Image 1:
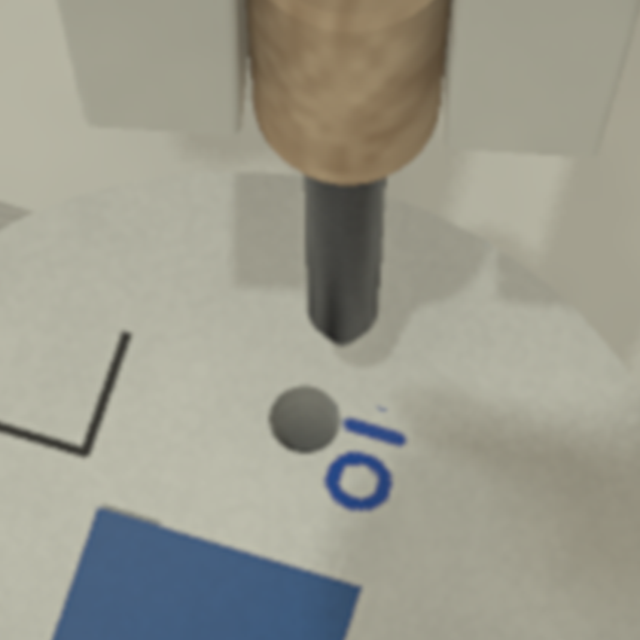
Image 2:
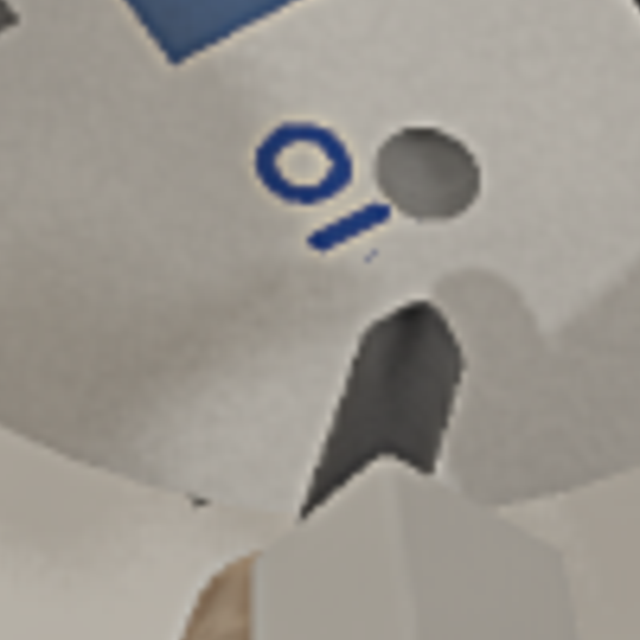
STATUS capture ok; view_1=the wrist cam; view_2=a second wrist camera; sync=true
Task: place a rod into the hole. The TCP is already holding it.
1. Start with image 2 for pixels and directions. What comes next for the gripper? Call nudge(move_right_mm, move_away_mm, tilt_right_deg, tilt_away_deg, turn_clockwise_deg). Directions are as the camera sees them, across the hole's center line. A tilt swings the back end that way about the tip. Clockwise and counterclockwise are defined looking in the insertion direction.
nudge(-2.0, -3.7, 0, 0, 0)
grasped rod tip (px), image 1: [342, 331]
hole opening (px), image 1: [304, 419]
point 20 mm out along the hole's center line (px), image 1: [300, 253]
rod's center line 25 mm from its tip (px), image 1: [347, 71]
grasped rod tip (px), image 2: [422, 321]
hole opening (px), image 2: [427, 174]
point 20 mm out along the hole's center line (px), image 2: [340, 426]
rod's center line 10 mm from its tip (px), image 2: [380, 453]
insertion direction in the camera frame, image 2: [0.24, -0.38, 0.89]
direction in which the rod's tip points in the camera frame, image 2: [0.24, -0.38, 0.89]
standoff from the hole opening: 6.1 mm
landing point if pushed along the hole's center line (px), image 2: [445, 249]
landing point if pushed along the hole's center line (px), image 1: [341, 377]
